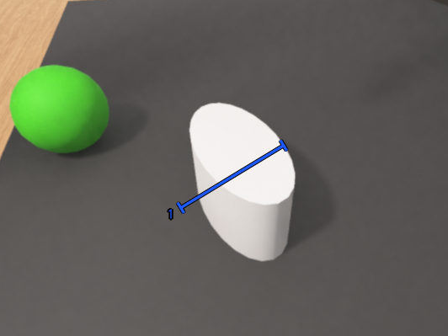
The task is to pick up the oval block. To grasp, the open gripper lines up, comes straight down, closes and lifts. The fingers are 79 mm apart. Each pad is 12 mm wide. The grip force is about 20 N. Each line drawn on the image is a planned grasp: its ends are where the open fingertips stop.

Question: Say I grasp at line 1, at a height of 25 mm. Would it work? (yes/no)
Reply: yes
